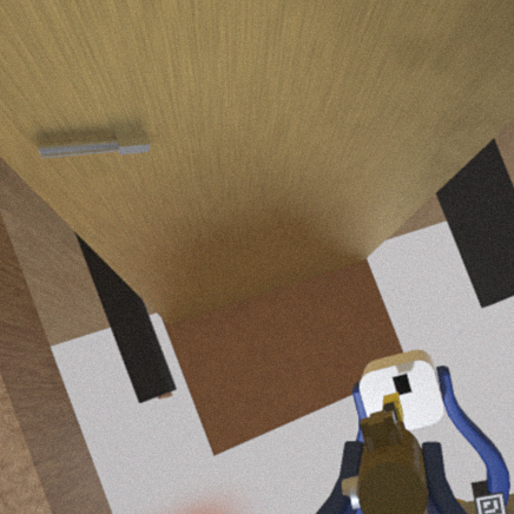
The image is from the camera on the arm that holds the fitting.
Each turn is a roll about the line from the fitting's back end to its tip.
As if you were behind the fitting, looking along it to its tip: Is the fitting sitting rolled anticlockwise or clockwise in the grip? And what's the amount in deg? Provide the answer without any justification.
16° anticlockwise
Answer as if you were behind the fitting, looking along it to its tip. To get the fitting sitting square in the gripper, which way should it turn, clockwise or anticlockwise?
Clockwise
